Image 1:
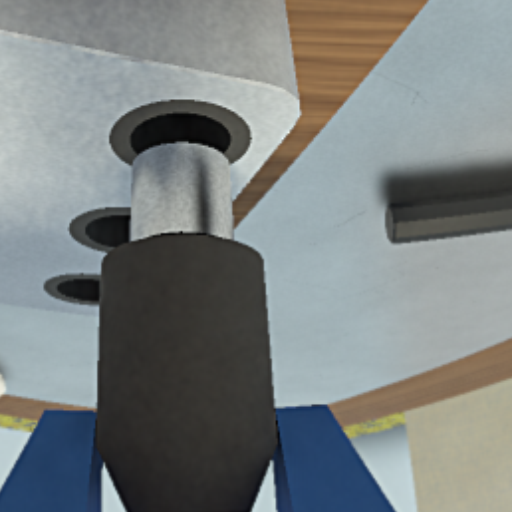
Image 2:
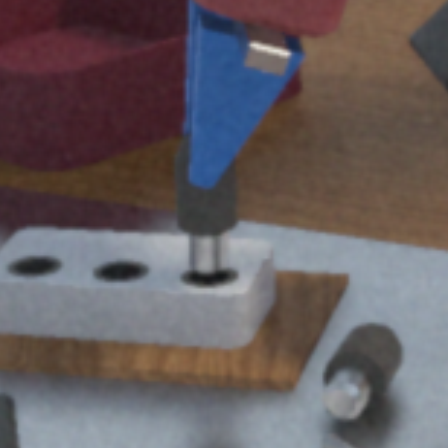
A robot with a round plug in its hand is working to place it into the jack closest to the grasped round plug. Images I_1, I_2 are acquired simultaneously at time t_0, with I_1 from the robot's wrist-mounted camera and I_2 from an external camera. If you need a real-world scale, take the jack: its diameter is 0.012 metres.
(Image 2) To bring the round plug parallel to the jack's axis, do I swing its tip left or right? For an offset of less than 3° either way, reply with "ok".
ok
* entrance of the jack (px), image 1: [180, 141]
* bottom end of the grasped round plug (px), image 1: [180, 156]
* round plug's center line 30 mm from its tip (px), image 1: [186, 415]
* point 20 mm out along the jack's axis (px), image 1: [183, 302]
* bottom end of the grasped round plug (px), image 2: [209, 269]
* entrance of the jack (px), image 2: [209, 276]
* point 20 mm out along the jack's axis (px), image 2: [207, 211]
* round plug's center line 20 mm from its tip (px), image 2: [206, 204]
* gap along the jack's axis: 2.1 mm
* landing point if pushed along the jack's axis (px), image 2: [209, 276]
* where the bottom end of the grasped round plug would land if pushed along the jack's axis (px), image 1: [180, 141]
